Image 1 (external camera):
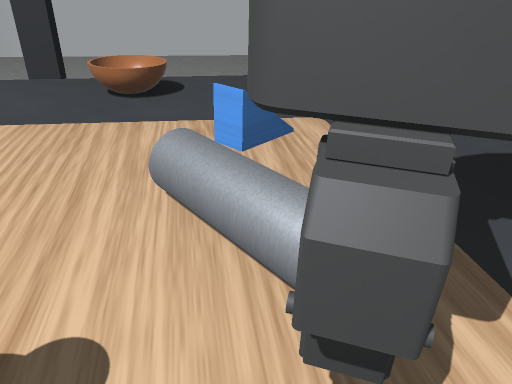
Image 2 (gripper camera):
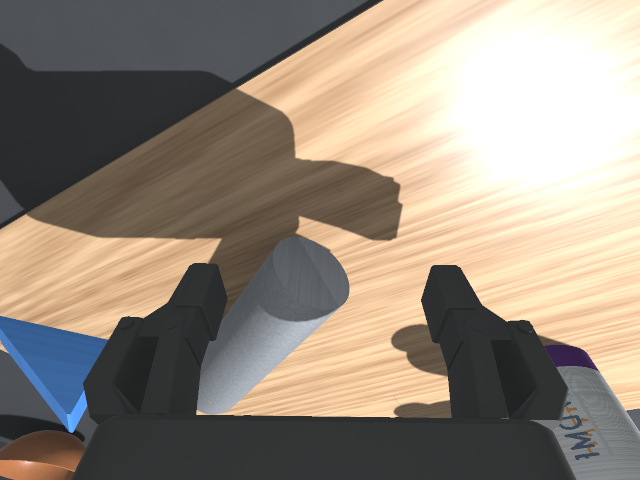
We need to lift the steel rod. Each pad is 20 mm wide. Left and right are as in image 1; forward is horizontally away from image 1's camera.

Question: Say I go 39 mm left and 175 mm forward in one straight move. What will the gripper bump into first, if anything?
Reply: The steel rod
